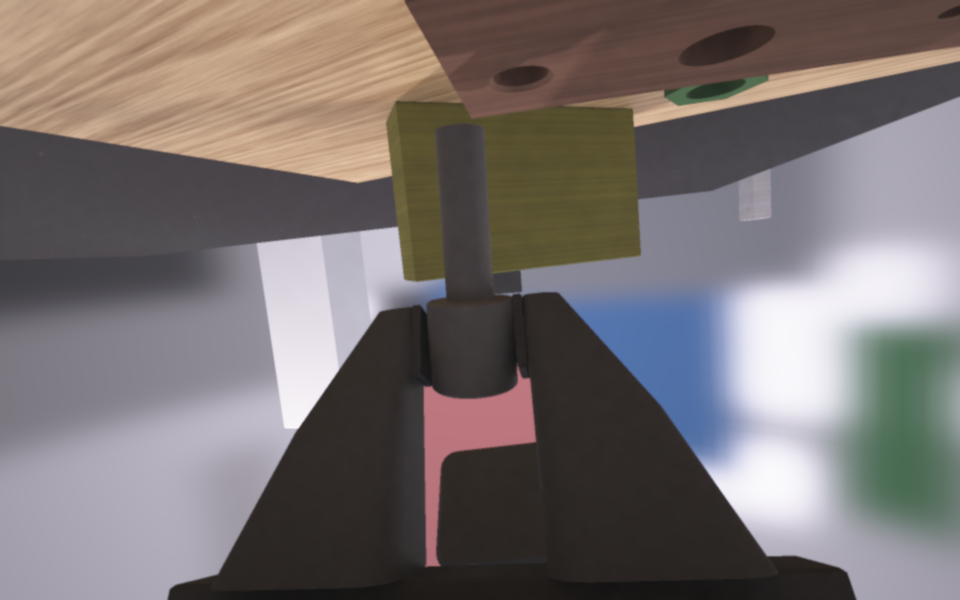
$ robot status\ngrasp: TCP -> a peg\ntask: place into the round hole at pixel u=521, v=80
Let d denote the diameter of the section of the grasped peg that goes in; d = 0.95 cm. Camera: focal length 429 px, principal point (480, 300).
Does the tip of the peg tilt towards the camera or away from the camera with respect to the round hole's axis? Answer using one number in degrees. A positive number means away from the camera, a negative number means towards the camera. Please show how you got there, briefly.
If it were straight, the peg would be seen about 75° from end-on
It's seen about 75° from end-on
Its tail end leans 75 - 75 = 0°
So: 0
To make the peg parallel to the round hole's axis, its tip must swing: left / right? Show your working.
Tip at (459, 131)
50 mm back along its center line: (475, 383)
If it were straight, that would be at (484, 382)
The difference has a component of 8.9 px left
At about 4.86 px/mm, that's 8.9 / 4.86 = 1.8 mm
Its tail end leans asin(1.8 / 50) = 2° that way, so its tip points right
So: left
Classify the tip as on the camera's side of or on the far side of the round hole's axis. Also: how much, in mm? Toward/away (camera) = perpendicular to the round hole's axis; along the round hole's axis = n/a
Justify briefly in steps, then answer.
Tip at (459, 131), round hole at (521, 80)
Gap along the axis ≈ 7.6 mm
Pushed straight in, it lands at (455, 90)
Its miss has a component of 2.0 px away from the camera
Scale that way ≈ 2.04 px/mm
Offset = 2.0 / 2.04 = 1.0 mm
So: far side, 1.0 mm
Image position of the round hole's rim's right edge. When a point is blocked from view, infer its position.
(549, 76)
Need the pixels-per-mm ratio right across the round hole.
5.4
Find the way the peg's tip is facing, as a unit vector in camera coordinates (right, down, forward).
[-0.06, -0.99, -0.11]
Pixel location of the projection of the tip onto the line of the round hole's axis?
(524, 122)
